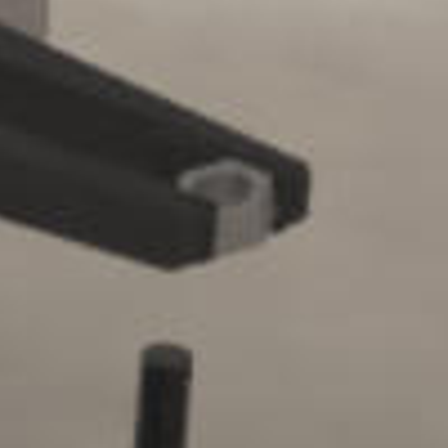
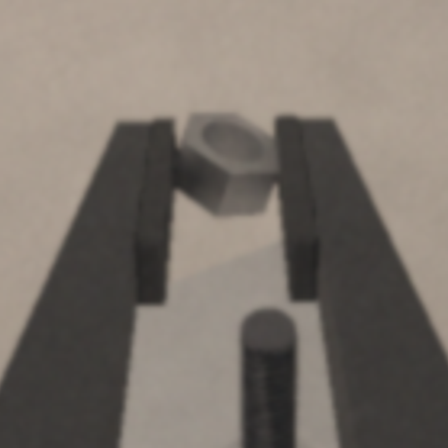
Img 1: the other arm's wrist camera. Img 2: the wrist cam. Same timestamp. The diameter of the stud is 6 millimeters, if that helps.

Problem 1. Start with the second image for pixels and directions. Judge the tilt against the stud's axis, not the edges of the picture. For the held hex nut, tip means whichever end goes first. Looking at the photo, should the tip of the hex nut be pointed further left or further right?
It should be pointed further right.
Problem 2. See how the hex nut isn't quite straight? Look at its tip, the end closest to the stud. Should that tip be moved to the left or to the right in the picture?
Right
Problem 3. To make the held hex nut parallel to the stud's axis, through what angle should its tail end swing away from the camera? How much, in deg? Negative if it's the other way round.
-1
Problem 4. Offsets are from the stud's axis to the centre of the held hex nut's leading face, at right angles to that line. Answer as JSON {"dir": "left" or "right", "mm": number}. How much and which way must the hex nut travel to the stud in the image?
{"dir": "right", "mm": 5.0}
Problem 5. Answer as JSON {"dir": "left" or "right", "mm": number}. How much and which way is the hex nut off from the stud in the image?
{"dir": "left", "mm": 5.0}
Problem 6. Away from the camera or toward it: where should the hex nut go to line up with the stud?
Toward it
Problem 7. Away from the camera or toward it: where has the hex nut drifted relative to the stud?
Away from it
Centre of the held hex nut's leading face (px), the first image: (226, 228)
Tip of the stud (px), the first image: (167, 353)
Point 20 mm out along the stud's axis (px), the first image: (180, 182)
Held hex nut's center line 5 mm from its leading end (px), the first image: (221, 191)
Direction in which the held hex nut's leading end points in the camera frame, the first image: [0.14, 0.77, 0.62]
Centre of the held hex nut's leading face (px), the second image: (218, 185)
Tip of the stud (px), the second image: (268, 327)
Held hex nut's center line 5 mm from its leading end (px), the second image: (233, 142)
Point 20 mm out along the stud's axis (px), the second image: (268, 148)
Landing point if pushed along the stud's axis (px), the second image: (219, 307)
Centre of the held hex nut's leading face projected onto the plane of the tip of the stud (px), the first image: (215, 349)
